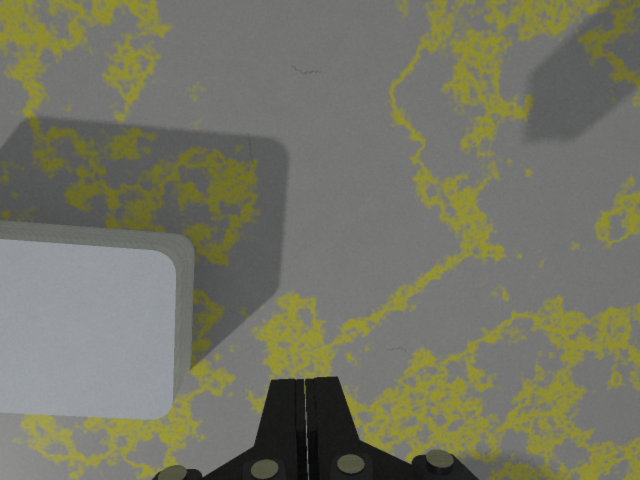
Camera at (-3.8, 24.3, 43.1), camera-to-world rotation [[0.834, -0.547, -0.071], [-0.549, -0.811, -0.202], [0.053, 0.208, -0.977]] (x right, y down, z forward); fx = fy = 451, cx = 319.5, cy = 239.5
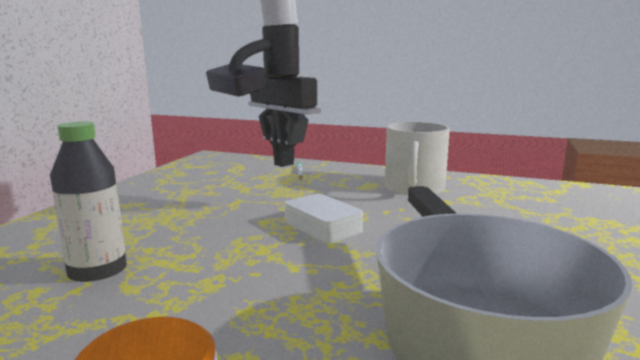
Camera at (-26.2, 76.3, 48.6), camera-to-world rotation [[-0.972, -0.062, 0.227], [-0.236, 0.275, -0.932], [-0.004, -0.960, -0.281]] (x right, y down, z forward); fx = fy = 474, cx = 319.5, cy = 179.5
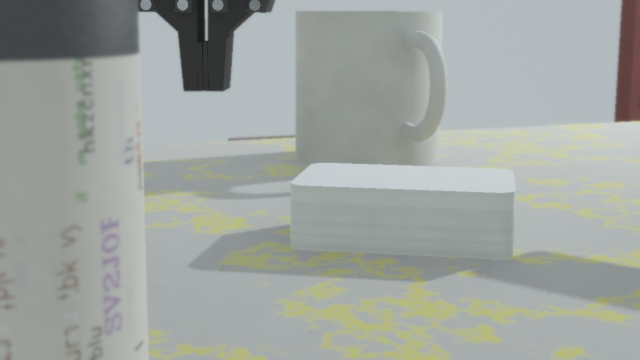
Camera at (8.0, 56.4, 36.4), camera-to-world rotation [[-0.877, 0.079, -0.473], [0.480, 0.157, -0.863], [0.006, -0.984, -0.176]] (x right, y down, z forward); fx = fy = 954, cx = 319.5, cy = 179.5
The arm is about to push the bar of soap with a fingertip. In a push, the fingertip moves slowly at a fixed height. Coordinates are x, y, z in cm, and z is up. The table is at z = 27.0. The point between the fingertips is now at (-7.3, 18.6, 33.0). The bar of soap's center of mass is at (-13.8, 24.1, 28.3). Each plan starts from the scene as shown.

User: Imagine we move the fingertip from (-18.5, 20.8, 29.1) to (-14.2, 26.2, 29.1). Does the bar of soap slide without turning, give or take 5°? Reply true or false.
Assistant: false

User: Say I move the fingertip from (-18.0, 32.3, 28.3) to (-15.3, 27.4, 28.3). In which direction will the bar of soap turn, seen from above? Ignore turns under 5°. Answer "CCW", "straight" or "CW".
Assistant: straight

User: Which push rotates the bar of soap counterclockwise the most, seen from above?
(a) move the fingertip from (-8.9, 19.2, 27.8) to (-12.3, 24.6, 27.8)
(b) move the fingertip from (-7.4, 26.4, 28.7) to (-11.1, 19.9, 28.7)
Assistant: (a)

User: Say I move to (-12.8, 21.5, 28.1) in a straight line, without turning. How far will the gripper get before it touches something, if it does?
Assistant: About 5.6 cm

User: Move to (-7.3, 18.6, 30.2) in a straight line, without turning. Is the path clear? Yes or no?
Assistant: Yes

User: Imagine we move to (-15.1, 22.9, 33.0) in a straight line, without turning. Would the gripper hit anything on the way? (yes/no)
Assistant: no

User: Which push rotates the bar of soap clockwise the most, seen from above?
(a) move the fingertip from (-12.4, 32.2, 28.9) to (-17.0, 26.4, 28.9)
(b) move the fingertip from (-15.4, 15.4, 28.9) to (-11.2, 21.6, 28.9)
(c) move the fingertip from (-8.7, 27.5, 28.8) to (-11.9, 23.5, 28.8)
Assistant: (c)

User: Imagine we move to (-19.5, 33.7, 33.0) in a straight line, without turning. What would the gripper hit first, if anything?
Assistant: Nothing
